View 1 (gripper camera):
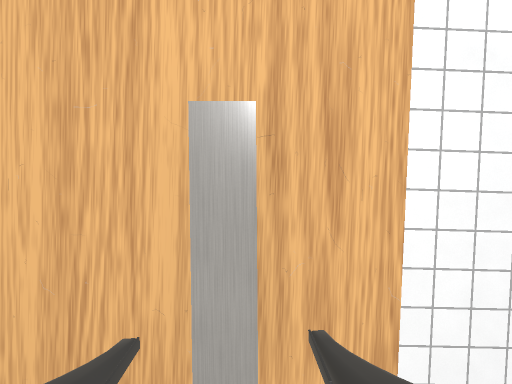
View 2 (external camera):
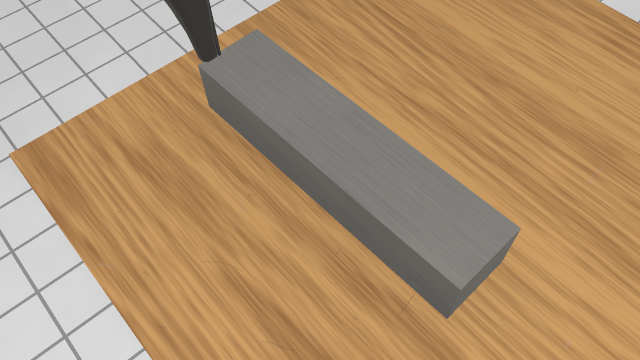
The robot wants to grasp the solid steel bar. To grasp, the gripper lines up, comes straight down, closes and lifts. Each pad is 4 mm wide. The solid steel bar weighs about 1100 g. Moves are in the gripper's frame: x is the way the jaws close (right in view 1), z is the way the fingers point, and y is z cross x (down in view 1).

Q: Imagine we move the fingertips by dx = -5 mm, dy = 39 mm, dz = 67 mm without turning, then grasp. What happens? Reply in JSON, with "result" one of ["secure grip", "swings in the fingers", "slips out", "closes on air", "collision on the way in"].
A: {"result": "swings in the fingers"}
